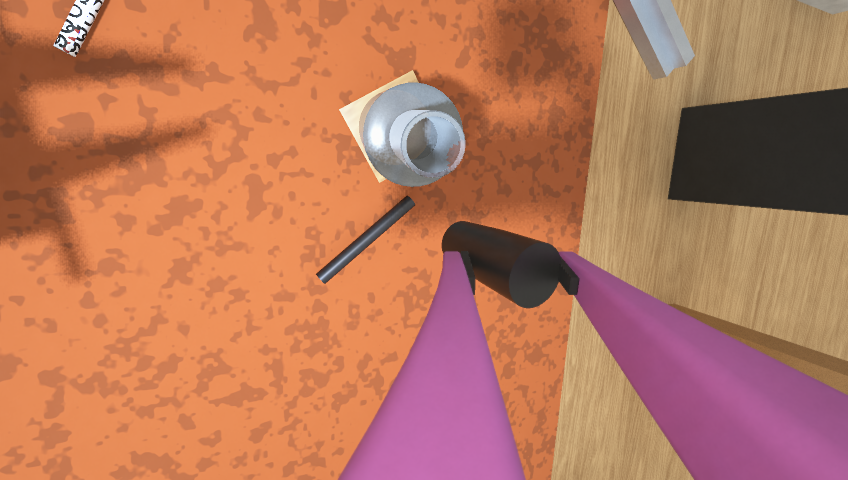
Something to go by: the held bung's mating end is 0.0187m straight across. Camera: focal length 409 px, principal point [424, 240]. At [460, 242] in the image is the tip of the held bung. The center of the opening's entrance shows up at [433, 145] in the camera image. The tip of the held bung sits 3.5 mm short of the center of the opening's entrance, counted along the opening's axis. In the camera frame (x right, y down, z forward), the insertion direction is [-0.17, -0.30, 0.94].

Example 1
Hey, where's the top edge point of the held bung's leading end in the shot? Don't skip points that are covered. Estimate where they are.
[460, 221]
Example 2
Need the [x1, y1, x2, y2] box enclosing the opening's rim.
[406, 116, 460, 172]
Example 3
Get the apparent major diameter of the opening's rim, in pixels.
57 px
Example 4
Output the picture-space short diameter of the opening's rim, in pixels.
54 px
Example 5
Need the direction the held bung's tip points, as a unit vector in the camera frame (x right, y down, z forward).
[-0.47, -0.24, 0.85]
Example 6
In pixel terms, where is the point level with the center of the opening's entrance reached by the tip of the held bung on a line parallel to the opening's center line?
[457, 239]
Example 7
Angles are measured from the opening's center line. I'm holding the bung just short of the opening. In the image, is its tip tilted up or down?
Down
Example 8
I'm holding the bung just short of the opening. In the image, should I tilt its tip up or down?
Up
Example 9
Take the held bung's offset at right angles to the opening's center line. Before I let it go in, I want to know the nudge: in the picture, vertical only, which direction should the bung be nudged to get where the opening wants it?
Up
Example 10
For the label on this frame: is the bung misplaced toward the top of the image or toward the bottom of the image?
Bottom
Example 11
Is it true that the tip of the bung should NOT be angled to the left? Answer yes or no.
yes
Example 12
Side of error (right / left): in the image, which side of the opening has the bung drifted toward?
Right
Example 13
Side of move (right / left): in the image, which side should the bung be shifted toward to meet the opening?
Left
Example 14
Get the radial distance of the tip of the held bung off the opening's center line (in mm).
36.1 mm
